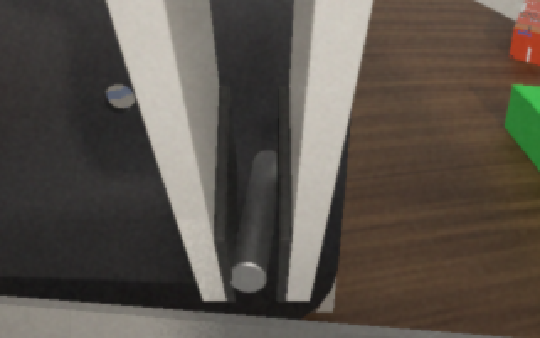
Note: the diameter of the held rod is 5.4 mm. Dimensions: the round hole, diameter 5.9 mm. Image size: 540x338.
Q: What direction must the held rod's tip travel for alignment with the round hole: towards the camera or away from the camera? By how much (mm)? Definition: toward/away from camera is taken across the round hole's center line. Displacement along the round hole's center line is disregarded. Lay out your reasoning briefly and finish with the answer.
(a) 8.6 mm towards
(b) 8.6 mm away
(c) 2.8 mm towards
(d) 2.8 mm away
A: Leading end at (268, 162), round hole at (119, 99)
Gap along the axis ≈ 6.9 mm
Pushed straight in, it lands at (268, 145)
Its miss has a component of 13.6 px away from the camera
Scale that way ≈ 4.78 px/mm
Offset = 13.6 / 4.78 = 2.8 mm
Answer: c
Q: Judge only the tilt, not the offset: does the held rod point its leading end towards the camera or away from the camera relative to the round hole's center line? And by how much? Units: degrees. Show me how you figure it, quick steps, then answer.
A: Leading end at (268, 162)
30 mm back along its center line: (249, 266)
If it were straight, that would be at (268, 263)
The difference has a component of 7.5 px away from the camera
At about 5.61 px/mm, that's 7.5 / 5.61 = 1.3 mm
Its rear end leans asin(1.3 / 30) = 2° that way, so its leading end points towards the camera
Answer: towards, 2°
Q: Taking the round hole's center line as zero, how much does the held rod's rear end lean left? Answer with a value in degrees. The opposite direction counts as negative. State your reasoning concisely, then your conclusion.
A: Leading end at (268, 162)
30 mm back along its center line: (249, 266)
If it were straight, that would be at (268, 263)
The difference has a component of 17.5 px left
At about 6.91 px/mm, that's 17.5 / 6.91 = 2.5 mm
Its rear end leans asin(2.5 / 30) = 5° that way, so its leading end points right
Answer: +5
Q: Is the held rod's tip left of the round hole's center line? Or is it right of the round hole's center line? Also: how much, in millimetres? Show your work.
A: Leading end at (268, 162), round hole at (119, 99)
Gap along the axis ≈ 6.9 mm
Pushed straight in, it lands at (268, 145)
Its miss has a component of 156.7 px right
Scale that way ≈ 5.34 px/mm
Offset = 156.7 / 5.34 = 29.3 mm
Answer: right, 29.3 mm
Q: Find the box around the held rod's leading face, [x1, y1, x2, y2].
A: [253, 149, 283, 175]
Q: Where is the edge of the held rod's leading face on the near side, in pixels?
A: (272, 150)
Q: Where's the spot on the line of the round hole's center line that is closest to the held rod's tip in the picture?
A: (111, 114)
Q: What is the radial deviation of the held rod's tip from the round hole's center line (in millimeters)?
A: 29.5 mm
